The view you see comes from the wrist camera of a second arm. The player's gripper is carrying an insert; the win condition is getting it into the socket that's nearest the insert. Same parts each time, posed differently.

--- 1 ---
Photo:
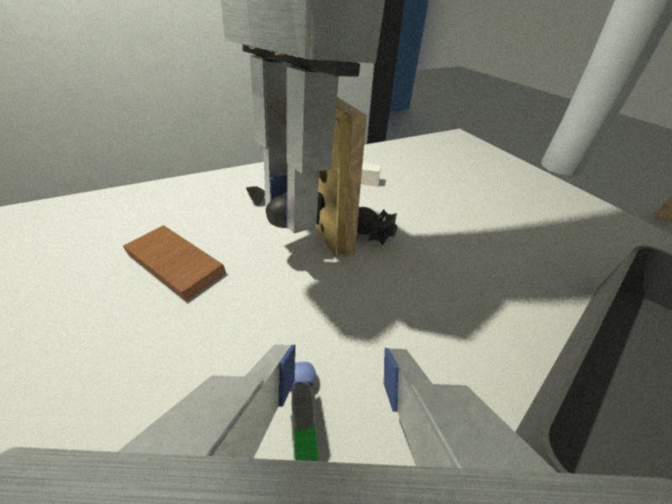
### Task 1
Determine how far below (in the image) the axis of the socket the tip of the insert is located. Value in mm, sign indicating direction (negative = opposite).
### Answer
2.0
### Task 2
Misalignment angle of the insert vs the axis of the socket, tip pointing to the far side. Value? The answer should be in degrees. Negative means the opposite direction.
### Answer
12.3
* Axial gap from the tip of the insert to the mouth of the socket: 3.2 mm

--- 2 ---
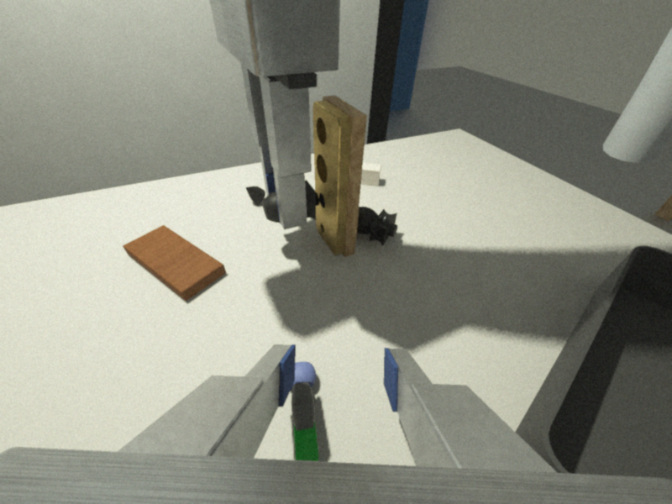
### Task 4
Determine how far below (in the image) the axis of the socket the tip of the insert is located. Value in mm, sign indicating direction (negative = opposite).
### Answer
-2.8
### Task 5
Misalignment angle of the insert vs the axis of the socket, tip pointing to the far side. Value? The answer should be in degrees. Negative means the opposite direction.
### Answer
-0.1
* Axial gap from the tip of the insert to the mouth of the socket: 2.4 mm

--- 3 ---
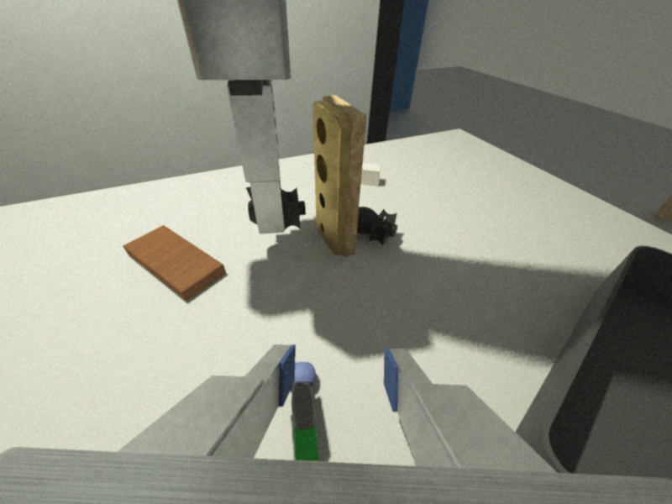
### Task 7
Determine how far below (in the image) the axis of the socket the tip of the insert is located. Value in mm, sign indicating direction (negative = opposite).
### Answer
2.6
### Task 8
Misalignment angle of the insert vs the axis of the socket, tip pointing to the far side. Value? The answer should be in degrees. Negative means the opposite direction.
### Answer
-12.6
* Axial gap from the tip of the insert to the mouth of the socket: 16.2 mm

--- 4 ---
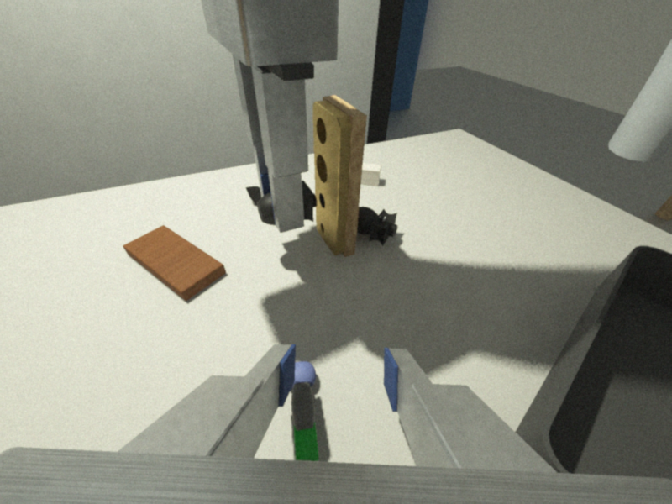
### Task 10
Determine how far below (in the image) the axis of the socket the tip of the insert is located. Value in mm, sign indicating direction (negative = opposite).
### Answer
-2.2
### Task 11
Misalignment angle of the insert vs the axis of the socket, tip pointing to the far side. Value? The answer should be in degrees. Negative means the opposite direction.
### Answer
0.5
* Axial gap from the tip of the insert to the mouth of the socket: 8.5 mm
